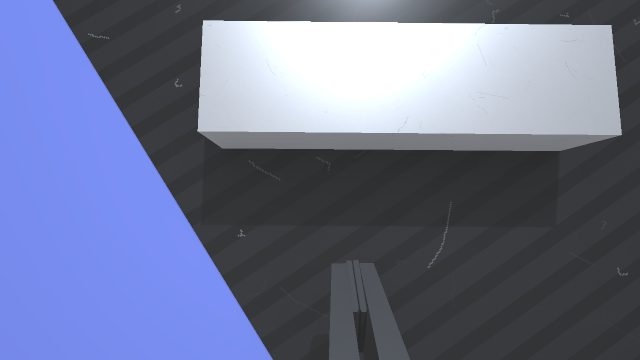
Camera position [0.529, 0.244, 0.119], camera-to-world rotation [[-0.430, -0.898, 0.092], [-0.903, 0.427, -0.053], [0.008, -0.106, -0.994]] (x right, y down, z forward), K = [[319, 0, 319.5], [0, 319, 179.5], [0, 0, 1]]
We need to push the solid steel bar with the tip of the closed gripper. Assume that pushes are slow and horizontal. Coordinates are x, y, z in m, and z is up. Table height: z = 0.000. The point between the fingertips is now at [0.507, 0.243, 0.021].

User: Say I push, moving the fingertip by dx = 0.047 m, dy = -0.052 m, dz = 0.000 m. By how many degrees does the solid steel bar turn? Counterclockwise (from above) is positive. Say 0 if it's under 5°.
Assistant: 13

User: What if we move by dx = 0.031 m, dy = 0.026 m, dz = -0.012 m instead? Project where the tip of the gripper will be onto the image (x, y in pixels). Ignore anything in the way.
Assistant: [238, 220]
